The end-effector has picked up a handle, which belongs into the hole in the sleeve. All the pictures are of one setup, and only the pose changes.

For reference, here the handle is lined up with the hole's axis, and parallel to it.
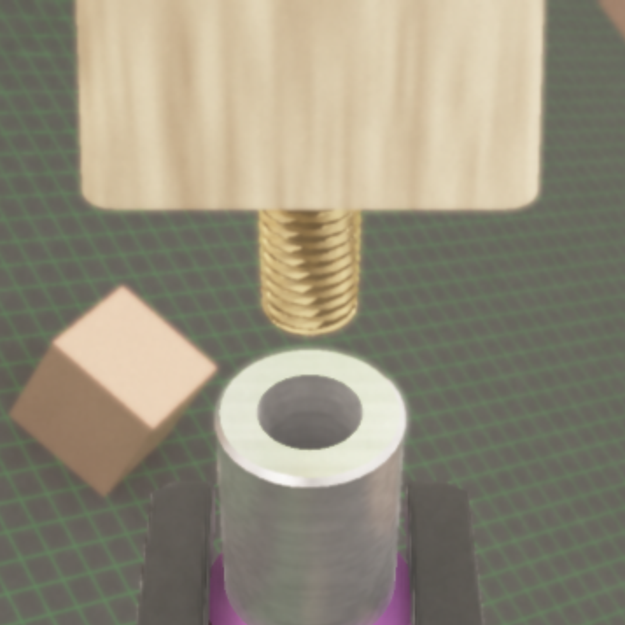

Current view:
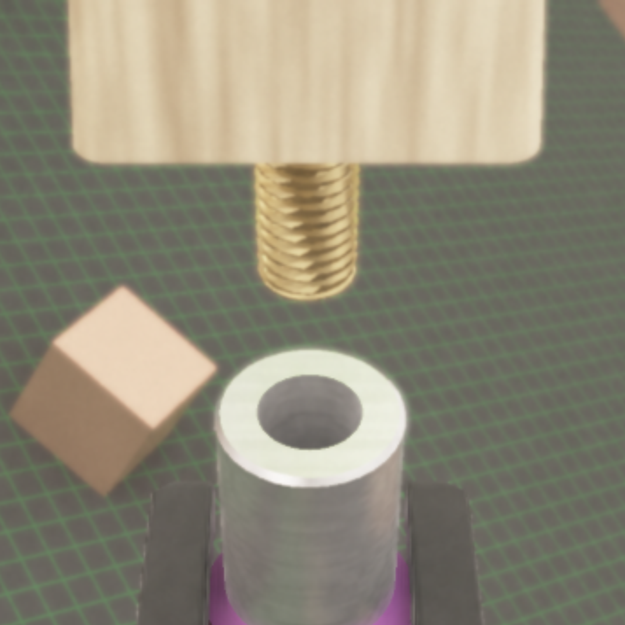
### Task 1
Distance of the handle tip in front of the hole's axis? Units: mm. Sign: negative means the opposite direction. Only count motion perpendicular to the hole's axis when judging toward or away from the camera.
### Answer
0
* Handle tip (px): (307, 271)
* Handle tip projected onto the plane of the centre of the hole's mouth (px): (307, 410)
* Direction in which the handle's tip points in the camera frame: [0.00, 0.65, 0.76]

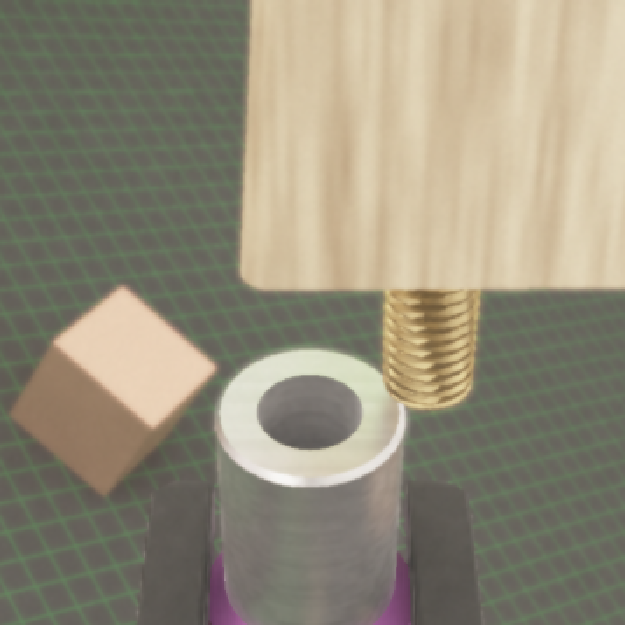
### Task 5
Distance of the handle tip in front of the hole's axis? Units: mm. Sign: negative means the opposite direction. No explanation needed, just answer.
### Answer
-2
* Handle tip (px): (427, 382)
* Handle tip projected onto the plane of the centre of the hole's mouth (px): (426, 397)
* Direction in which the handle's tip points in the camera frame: [0.01, 0.70, 0.71]

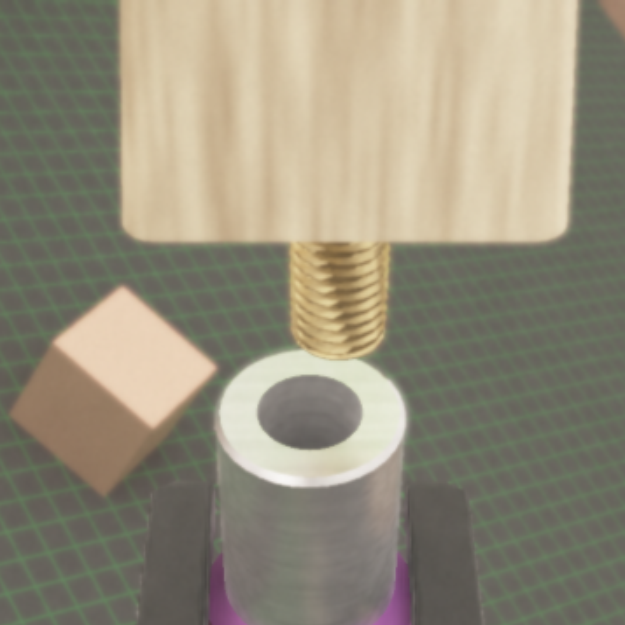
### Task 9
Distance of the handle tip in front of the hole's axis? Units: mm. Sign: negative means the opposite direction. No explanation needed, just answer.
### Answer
0
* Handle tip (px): (338, 331)
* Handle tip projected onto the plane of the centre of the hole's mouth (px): (336, 408)
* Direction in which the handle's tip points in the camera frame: [0.00, 0.66, 0.75]

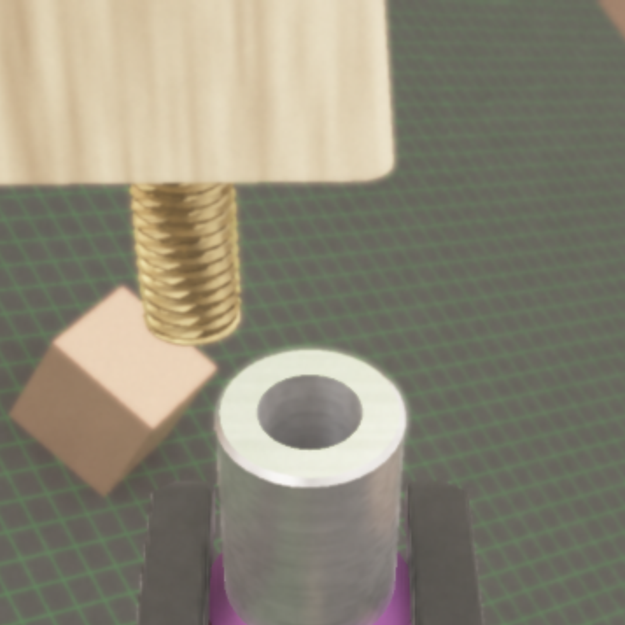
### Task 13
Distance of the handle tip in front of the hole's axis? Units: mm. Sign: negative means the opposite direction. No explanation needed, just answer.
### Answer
+2
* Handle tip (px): (192, 319)
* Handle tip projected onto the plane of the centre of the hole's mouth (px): (200, 432)
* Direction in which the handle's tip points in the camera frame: [0.01, 0.73, 0.68]
